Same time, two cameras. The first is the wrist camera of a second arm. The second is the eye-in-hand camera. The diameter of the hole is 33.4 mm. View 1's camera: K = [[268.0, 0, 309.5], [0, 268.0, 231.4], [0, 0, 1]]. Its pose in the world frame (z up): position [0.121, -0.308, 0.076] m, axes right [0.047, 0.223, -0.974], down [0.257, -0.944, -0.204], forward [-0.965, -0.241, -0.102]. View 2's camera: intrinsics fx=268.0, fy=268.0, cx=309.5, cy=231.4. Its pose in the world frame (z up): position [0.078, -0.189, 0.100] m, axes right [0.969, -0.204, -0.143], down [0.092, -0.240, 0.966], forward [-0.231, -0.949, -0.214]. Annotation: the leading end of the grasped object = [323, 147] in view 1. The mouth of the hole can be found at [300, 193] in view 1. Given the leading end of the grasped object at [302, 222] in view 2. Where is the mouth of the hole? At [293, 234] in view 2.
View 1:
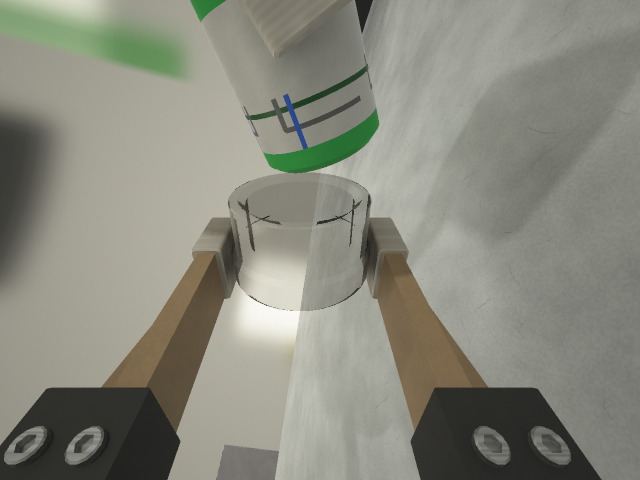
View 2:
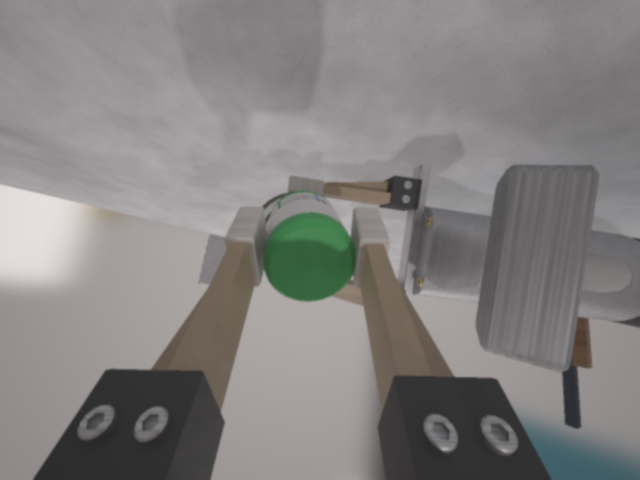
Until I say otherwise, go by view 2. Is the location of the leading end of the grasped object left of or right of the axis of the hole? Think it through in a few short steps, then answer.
Leading end at [302, 222], hole at [293, 234]
Gap along the axis ≈ 14.7 mm
Pushed straight in, it lands at [302, 222]
Its miss has a component of 9.1 px right
Scale that way ≈ 1.96 px/mm
Offset = 9.1 / 1.96 = 4.6 mm
=> right
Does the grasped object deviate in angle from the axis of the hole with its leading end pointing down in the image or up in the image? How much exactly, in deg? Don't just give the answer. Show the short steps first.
Leading end at [302, 222]
30 mm back along its center line: [308, 250]
If it were straight, that would be at [303, 220]
The difference has a component of 30.3 px down in the image
At about 2.88 px/mm, that's 30.3 / 2.88 = 10.5 mm
Its rear end leans asin(10.5 / 30) = 20° that way, so its leading end points up in the image
=> 20° up
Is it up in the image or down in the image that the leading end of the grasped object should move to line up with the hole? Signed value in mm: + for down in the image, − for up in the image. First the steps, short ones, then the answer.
Leading end at [302, 222], hole at [293, 234]
Gap along the axis ≈ 14.7 mm
Pushed straight in, it lands at [302, 222]
Its miss has a component of 11.8 px up in the image
Scale that way ≈ 1.96 px/mm
Offset = 11.8 / 1.96 = 6.0 mm
=> 6.0
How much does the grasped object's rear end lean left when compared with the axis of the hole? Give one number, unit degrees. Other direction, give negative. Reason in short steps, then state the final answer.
Leading end at [302, 222]
30 mm back along its center line: [308, 250]
If it were straight, that would be at [303, 220]
The difference has a component of 5.1 px right
At about 2.88 px/mm, that's 5.1 / 2.88 = 1.8 mm
Its rear end leans asin(1.8 / 30) = 3° that way, so its leading end points left
=> -3
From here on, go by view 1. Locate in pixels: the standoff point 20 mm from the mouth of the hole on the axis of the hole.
[298, 123]
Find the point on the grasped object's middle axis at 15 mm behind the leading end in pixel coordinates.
[303, 87]
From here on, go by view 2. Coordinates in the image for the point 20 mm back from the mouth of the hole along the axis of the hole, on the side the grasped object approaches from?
[292, 235]
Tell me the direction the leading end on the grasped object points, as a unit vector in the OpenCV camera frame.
[-0.09, -0.37, 0.92]
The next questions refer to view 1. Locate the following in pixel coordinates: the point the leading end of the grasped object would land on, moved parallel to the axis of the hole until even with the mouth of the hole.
[322, 198]
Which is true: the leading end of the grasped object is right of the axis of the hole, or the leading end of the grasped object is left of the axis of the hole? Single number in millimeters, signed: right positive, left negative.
6.6
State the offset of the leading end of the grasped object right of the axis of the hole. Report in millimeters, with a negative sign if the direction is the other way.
6.6
